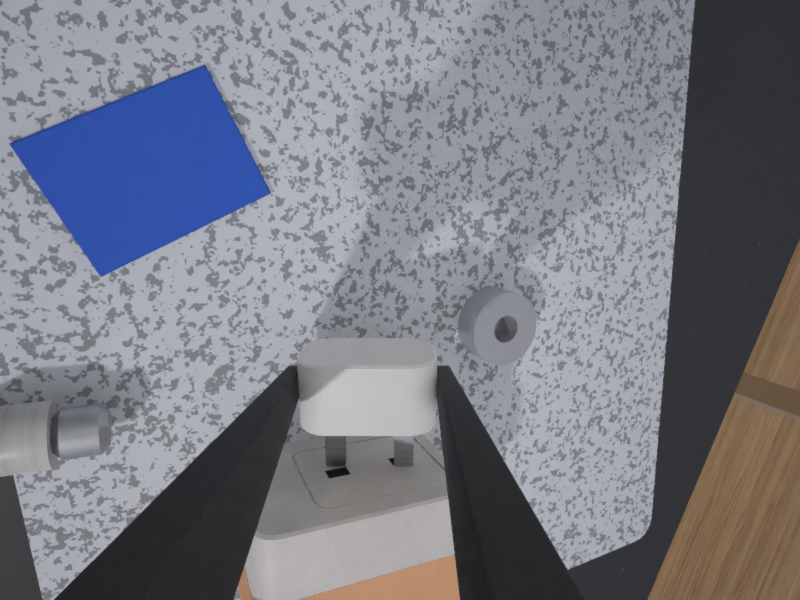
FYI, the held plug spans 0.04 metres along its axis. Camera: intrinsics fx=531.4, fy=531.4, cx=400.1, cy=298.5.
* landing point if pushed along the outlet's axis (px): x=369, y=466
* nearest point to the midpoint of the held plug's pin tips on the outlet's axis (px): x=369, y=464
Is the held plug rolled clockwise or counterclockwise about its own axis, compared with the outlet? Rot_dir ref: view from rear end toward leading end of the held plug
clockwise
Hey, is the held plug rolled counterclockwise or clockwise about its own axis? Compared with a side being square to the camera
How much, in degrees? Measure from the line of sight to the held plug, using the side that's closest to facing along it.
4° clockwise
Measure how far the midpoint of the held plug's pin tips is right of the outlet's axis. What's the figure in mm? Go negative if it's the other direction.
0
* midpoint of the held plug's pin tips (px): x=369, y=464
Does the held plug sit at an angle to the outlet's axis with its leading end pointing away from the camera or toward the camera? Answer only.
away
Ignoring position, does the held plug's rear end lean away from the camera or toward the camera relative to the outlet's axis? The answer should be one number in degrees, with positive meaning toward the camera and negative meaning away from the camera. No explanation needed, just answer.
+4
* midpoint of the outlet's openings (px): x=369, y=466
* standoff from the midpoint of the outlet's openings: 1 mm
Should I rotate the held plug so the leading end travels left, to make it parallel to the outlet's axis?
yes
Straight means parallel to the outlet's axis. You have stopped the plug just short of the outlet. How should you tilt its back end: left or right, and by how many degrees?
Right, 2°
